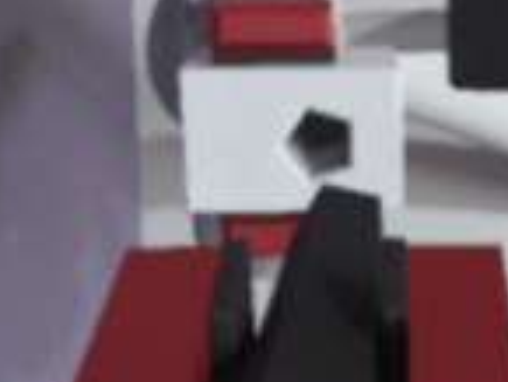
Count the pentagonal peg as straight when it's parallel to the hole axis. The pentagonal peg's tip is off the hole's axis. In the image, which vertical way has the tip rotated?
Down
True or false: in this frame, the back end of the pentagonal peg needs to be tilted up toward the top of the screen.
False
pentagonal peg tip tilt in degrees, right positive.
2
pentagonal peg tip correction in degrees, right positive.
-2
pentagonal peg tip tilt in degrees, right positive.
2
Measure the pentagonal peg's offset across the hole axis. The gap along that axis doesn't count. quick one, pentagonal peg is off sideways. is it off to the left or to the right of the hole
to the right
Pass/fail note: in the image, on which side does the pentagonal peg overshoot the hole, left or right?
Right
